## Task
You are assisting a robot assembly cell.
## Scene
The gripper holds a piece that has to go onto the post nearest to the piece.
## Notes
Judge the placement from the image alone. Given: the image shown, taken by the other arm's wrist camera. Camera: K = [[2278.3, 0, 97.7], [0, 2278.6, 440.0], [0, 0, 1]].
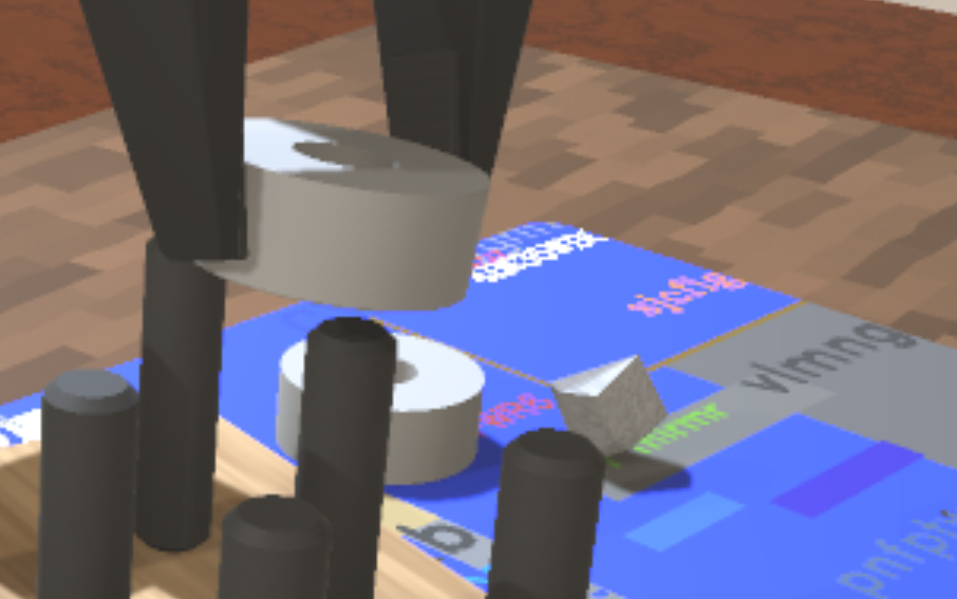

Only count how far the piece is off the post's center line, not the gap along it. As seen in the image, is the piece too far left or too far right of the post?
Too far left
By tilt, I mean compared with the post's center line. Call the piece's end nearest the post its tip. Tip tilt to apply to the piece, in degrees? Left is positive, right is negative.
-6°
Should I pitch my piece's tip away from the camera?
Yes.
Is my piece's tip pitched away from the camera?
No.
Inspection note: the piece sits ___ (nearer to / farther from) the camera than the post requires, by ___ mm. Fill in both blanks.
Nearer to, 4.3 mm
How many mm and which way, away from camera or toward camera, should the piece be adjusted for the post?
4.3 mm away from the camera.
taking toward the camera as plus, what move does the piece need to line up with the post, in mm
-4.3 mm
